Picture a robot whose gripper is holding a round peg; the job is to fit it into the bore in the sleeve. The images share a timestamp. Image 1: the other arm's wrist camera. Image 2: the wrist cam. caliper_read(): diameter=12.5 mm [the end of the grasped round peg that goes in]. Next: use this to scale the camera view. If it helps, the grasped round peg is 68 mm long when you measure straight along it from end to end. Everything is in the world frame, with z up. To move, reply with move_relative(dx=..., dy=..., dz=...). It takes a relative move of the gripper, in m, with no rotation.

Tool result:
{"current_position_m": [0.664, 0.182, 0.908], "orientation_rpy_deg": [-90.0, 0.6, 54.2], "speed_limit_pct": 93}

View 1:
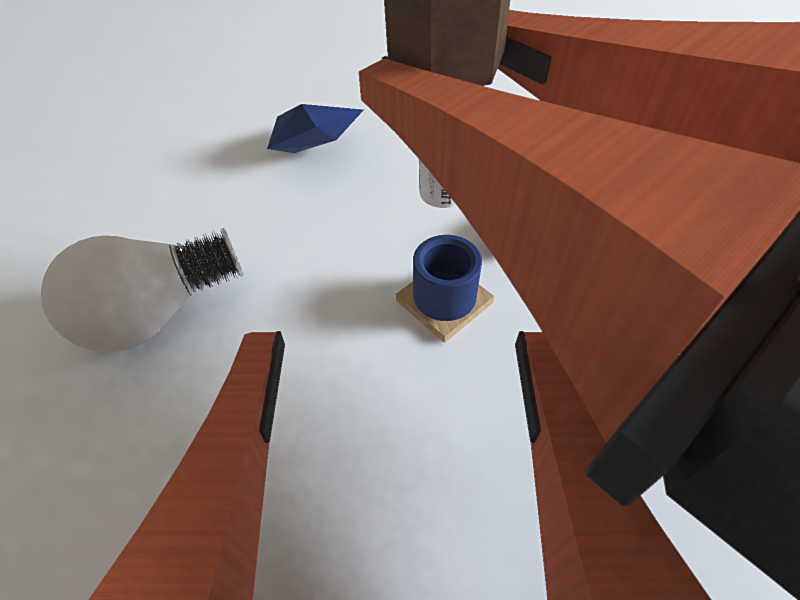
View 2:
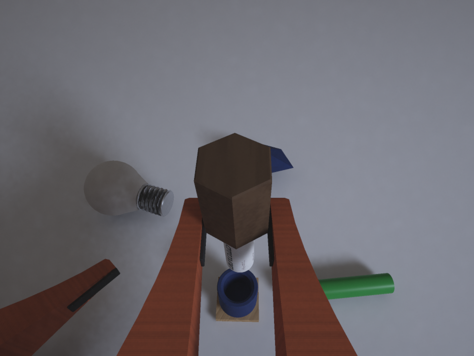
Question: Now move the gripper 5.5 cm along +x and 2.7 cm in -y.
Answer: move_relative(dx=0.055, dy=-0.027, dz=0.000)
